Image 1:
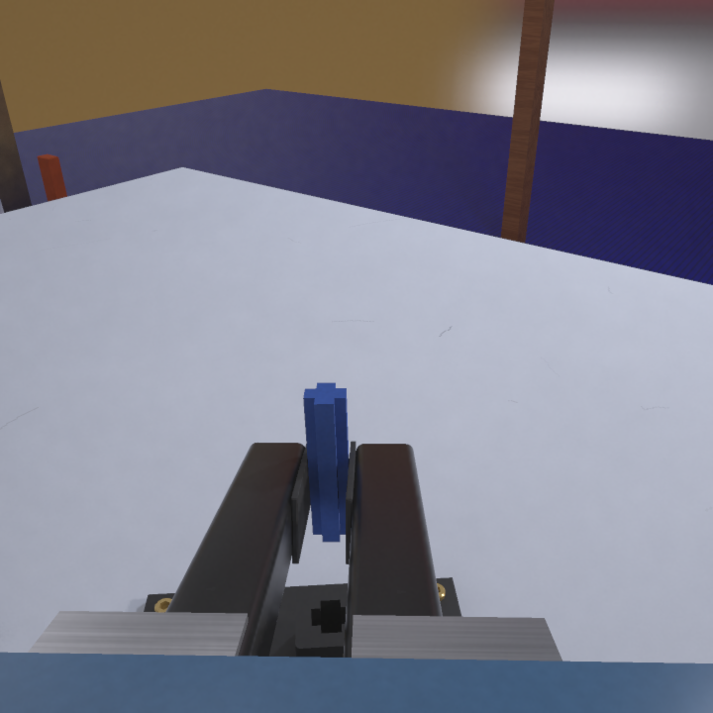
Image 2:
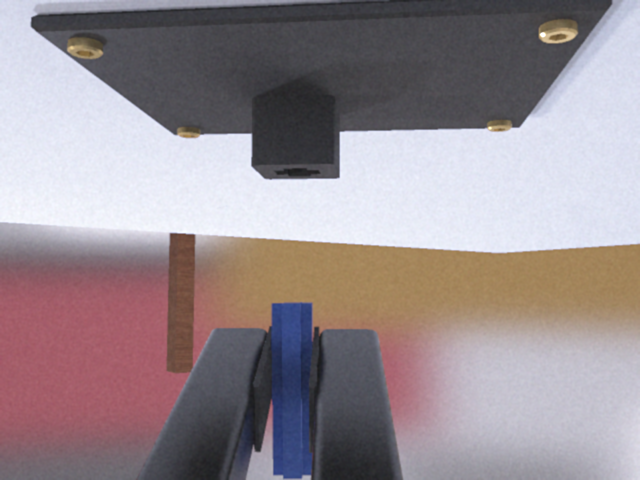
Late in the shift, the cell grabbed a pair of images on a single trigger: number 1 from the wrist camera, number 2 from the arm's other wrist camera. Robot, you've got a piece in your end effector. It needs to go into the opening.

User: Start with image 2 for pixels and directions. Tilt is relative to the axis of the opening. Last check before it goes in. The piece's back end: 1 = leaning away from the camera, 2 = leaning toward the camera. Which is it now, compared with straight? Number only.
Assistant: 1

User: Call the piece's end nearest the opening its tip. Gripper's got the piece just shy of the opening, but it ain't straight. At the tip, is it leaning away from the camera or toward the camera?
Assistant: Toward

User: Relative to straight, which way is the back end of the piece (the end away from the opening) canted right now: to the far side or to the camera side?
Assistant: Far side

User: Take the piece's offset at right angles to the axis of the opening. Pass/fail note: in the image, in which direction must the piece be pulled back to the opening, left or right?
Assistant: Right

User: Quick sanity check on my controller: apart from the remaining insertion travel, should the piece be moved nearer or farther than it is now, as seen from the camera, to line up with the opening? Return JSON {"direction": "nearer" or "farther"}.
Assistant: {"direction": "nearer"}
